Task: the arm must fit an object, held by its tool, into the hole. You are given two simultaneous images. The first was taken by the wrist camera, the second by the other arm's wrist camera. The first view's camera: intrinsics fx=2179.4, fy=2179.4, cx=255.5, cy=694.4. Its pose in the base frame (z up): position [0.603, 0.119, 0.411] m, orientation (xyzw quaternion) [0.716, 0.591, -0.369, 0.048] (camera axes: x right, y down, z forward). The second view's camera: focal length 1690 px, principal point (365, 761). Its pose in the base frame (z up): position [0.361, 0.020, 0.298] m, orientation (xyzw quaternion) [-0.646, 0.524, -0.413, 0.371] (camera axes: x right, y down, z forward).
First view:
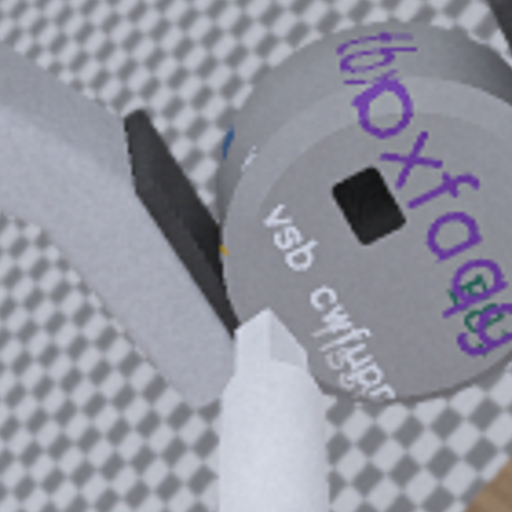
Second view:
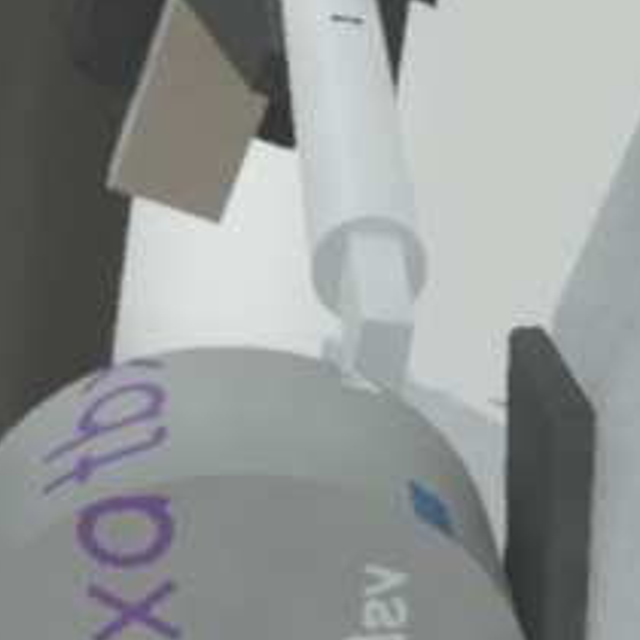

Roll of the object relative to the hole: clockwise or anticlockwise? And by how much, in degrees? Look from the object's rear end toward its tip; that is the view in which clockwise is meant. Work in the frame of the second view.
9 deg anticlockwise
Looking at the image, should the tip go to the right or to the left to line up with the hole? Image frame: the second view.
left
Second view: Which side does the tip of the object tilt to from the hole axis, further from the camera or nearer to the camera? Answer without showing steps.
further
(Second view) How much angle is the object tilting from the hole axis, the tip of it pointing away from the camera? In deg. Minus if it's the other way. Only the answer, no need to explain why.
3
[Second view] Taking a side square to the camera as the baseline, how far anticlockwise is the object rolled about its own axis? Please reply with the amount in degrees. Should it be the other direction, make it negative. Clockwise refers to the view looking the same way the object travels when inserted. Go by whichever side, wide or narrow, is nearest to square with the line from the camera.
17
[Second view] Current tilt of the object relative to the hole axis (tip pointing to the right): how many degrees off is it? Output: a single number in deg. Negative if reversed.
-2
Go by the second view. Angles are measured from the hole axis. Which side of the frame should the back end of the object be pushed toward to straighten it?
Left
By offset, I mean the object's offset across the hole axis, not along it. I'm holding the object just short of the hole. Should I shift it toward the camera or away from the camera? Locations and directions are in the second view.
I should shift it toward the camera.
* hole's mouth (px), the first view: (368, 206)
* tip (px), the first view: (271, 341)
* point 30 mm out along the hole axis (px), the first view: (403, 364)
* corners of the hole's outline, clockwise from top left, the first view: (329, 188), (374, 164), (407, 223), (362, 246)
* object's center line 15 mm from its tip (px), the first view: (272, 423)
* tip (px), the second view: (382, 358)
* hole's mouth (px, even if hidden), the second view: (225, 481)
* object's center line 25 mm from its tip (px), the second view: (357, 191)
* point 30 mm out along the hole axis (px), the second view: (207, 268)
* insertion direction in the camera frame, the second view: [0.11, 0.66, -0.74]
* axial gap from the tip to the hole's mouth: 15.1 mm
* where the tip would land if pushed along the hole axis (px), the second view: (409, 474)
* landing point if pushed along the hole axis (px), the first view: (261, 264)
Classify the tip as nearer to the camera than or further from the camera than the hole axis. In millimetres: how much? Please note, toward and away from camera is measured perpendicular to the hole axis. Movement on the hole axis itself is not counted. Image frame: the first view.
4.0 mm further
